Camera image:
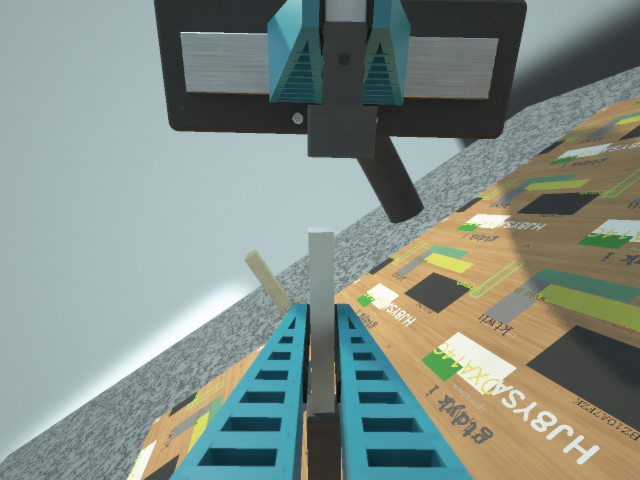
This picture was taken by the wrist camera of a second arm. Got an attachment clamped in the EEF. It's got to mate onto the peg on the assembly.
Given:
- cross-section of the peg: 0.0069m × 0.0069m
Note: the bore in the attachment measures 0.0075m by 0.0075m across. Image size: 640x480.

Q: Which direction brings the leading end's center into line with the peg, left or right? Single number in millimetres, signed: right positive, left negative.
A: -5
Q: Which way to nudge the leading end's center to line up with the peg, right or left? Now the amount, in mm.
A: Left, 5 mm
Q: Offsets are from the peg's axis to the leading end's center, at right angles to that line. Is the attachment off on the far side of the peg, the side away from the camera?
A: Yes
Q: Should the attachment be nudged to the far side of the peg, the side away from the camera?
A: No
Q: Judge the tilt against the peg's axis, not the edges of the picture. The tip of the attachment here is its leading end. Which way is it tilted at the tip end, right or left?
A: left
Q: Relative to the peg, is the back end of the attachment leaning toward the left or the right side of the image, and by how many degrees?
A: Toward the right side, 2 degrees
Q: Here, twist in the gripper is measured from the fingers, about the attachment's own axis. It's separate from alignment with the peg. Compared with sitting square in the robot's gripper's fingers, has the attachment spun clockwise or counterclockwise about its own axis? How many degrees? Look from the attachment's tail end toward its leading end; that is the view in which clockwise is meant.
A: 0°
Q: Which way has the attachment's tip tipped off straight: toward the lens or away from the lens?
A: Away from the lens, by 5°.
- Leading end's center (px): [339, 155]
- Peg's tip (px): [320, 229]
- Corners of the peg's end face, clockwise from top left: [308, 227], [332, 227], [334, 232], [308, 232]
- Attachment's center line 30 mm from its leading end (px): [344, 26]
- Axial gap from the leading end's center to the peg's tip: 20 mm
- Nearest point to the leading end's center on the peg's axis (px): [319, 155]
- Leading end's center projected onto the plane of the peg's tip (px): [339, 227]
